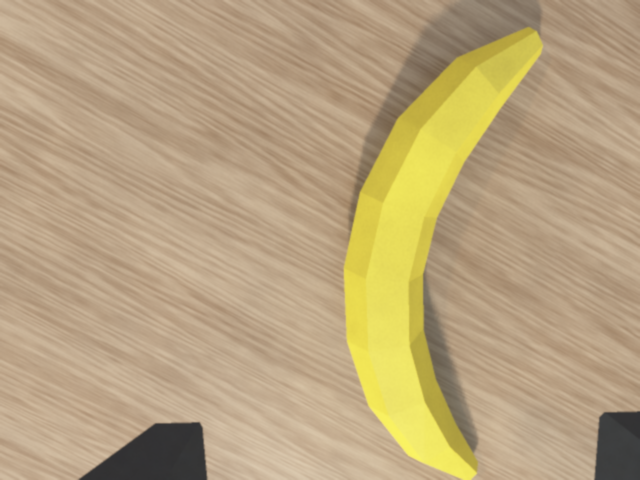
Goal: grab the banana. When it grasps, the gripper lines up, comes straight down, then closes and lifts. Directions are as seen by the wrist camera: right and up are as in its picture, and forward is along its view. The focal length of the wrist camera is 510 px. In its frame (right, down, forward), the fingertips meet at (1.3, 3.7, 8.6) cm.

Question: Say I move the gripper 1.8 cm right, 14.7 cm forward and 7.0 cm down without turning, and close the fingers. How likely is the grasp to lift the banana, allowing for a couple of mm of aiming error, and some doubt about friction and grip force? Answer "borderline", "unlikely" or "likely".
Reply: unlikely

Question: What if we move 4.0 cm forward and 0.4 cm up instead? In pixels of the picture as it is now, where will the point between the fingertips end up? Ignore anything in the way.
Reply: (374, 373)

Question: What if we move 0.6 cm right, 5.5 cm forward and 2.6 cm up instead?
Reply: (390, 279)

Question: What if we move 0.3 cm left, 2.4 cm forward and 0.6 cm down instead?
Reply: (369, 437)
